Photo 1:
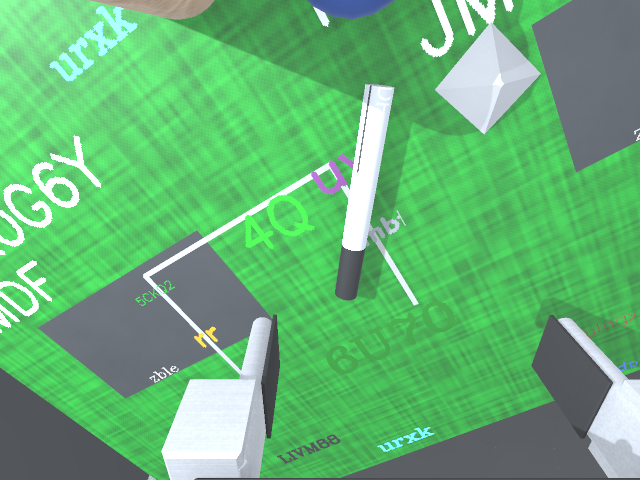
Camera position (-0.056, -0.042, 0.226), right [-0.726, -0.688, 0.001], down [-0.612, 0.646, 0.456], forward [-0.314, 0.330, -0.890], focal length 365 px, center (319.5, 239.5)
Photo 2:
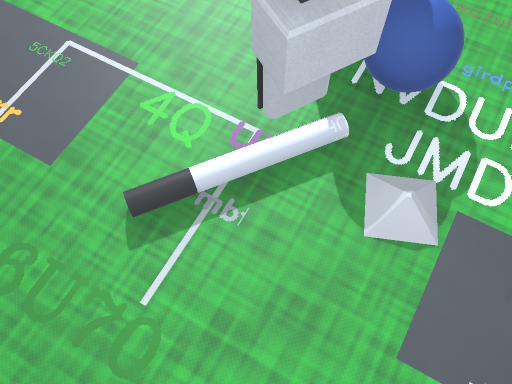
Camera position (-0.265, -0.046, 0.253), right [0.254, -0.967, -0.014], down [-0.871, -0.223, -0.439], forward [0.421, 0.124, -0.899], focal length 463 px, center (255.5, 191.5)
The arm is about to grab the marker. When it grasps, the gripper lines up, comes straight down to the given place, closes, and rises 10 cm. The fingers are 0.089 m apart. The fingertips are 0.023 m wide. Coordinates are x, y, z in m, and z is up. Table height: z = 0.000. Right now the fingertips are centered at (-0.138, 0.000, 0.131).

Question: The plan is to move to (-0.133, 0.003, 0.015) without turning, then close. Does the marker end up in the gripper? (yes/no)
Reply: no

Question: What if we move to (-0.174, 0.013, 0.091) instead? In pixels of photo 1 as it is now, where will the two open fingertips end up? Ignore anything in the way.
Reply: (326, 336) and (510, 336)

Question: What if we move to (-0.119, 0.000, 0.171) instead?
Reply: (196, 419) and (588, 419)
